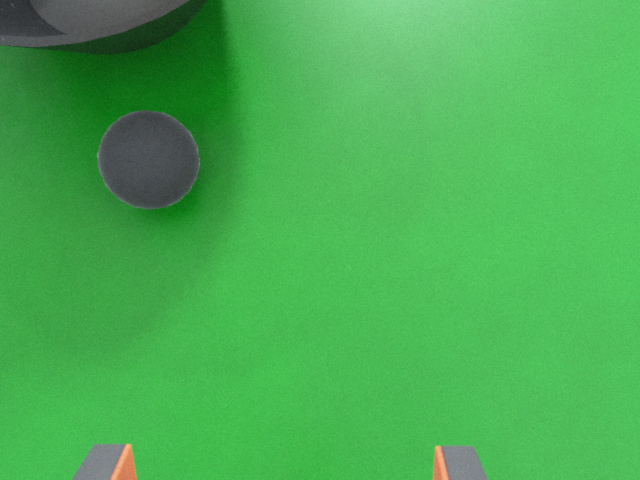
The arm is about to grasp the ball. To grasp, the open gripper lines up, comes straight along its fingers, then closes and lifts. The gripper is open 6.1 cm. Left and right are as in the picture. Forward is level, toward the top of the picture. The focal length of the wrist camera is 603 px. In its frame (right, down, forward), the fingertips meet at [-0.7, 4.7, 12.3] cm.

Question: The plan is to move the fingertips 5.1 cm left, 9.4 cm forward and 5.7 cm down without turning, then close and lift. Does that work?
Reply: Yes.

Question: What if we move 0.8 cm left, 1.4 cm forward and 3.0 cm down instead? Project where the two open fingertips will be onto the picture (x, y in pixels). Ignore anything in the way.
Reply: [145, 402] and [380, 403]
